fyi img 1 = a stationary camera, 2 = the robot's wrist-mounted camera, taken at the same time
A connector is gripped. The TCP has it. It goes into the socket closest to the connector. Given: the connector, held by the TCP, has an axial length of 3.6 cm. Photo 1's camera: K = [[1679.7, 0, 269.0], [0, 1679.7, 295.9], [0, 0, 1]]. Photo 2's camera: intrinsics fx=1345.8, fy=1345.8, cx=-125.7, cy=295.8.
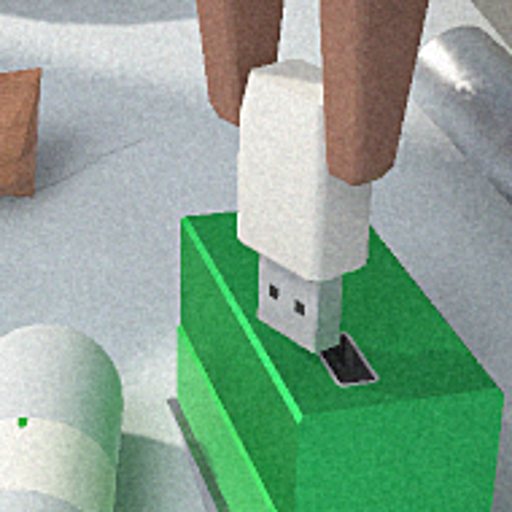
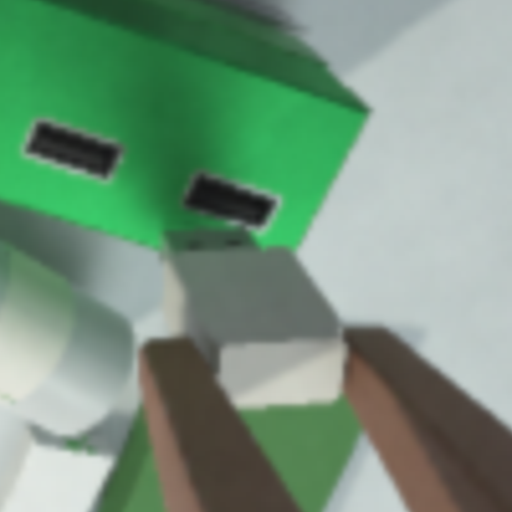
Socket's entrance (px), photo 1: (342, 358)
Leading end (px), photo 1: (297, 332)
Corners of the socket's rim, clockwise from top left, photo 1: (311, 338), (344, 334), (375, 380), (340, 384)
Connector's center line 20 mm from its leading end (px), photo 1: (303, 197)
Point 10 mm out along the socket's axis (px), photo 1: (346, 294)
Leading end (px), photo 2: (203, 242)
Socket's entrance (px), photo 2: (231, 201)
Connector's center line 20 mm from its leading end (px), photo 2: (242, 309)
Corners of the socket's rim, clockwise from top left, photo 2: (198, 172), (278, 199), (262, 230), (183, 203)
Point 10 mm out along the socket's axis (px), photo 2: (251, 231)
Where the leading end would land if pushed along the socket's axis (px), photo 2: (196, 232)
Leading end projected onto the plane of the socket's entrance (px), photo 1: (296, 354)

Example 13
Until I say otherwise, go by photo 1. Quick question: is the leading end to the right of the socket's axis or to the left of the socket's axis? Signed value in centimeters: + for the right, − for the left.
-0.62

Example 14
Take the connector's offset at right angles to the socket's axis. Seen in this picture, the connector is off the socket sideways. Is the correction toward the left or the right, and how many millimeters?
Toward the right, 6.2 mm

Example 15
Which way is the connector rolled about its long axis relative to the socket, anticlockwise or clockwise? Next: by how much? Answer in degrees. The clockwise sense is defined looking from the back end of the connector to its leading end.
22.5° anticlockwise
